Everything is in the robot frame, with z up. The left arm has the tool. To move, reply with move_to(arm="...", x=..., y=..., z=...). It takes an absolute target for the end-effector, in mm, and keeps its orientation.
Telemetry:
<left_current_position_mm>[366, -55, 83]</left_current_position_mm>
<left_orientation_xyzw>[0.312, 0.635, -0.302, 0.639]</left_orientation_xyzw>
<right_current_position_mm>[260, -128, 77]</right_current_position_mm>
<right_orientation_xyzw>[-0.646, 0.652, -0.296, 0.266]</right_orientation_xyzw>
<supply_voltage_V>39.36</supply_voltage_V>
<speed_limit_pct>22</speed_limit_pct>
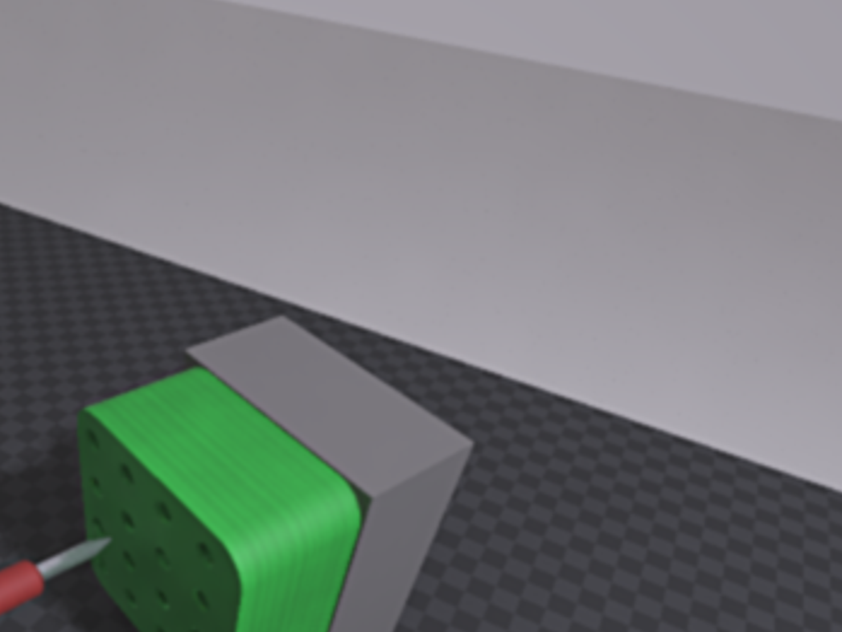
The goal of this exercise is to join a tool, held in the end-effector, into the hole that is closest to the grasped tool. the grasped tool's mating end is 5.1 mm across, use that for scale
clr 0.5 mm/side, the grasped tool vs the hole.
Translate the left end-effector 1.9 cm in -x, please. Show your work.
Now at [366, -55, 83]
Move by [-19, 0, 0]
x: 366 - 19 = 347
y: -55 + 0 = -55
z: 83 + 0 = 83
Answer: move_to(arm="left", x=347, y=-55, z=83)
